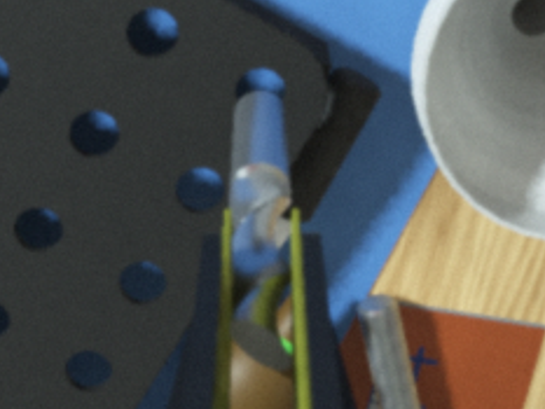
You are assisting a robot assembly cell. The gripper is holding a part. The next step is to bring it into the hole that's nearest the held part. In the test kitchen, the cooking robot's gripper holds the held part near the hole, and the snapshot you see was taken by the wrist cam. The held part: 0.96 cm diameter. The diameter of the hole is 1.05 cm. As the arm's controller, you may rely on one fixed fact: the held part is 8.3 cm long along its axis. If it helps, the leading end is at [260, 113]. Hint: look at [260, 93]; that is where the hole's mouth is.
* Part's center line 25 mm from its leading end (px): [260, 164]
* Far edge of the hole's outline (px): [260, 117]
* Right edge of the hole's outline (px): [286, 93]
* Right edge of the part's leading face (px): [280, 113]
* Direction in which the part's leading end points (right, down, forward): [0.00, -0.32, 0.95]

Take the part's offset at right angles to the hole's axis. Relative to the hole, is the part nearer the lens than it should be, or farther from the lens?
Nearer

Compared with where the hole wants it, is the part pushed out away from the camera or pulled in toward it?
Pulled in

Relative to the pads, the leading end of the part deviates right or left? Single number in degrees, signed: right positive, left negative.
0
